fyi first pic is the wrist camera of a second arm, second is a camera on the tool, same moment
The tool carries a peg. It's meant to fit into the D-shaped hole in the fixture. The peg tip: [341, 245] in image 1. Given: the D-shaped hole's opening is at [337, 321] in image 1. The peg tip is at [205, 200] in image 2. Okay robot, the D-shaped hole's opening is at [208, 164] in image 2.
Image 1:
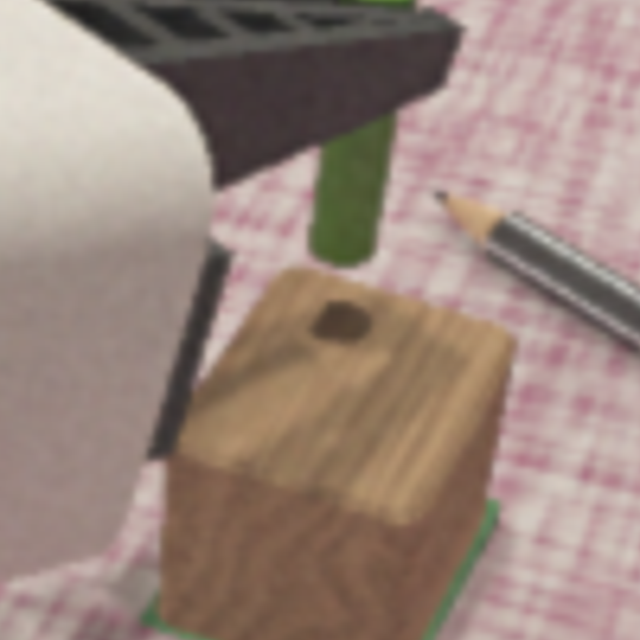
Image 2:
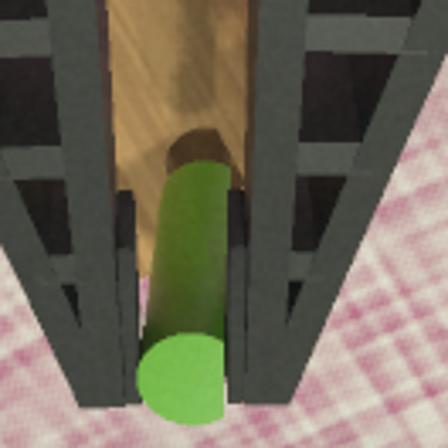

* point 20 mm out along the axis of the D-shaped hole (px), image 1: [352, 185]
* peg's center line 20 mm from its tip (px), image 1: [362, 104]
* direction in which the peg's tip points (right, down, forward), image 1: [-0.07, 0.66, 0.75]
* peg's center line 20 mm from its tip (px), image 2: [198, 290]
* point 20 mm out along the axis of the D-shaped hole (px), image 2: [212, 245]
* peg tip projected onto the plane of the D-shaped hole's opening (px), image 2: [203, 153]
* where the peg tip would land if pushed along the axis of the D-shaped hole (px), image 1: [332, 327]

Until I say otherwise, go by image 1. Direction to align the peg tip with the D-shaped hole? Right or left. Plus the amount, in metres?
0.0005 m right

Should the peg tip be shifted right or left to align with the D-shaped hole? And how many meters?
0.0005 m right

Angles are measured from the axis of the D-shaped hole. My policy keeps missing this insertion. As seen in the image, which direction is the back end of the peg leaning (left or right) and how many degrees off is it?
Right, 2 degrees

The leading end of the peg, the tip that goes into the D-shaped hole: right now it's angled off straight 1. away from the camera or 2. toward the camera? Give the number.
1

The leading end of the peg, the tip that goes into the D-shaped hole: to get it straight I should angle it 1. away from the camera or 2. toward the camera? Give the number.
2

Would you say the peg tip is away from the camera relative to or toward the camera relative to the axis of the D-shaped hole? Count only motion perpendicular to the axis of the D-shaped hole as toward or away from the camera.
toward

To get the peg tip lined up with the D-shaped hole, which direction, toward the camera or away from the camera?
away

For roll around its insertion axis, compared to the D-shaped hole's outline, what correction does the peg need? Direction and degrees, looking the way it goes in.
Counterclockwise 26°

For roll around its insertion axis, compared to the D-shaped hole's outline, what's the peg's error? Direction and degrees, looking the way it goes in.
Clockwise 26°
